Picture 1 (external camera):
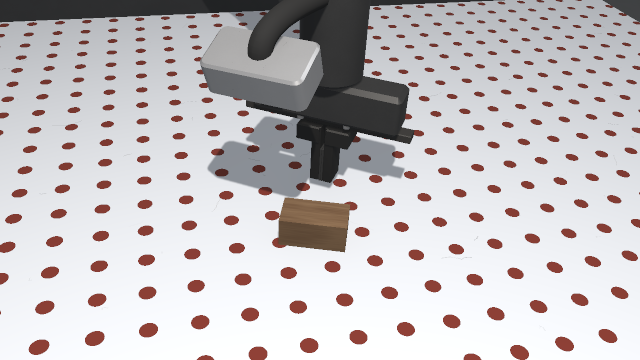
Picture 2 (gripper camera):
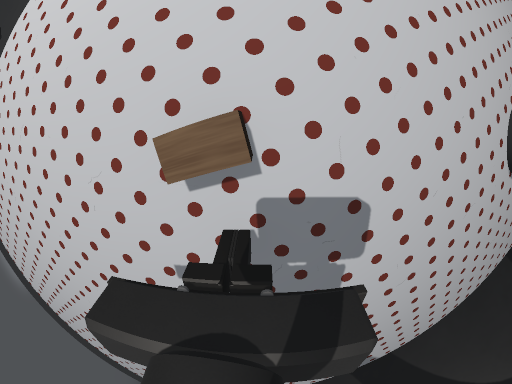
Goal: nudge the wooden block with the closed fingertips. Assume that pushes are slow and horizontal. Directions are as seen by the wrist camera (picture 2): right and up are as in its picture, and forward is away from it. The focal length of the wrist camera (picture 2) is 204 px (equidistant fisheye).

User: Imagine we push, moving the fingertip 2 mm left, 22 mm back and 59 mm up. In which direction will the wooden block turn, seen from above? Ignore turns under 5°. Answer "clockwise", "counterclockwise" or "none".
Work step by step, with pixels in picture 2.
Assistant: The push goes from (237, 242) to (229, 137).
In picture 2, it goes mostly up.
The center of mass is at (204, 146).
The push's line passes right of the center of mass.
Pushing up, right of the center of mass, turns it counterclockwise.
Answer: counterclockwise

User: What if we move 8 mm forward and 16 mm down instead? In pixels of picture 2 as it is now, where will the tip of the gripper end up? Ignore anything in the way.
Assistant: (238, 261)

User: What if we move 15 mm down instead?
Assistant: (237, 263)

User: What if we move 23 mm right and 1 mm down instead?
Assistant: (274, 243)

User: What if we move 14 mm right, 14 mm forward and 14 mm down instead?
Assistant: (258, 256)
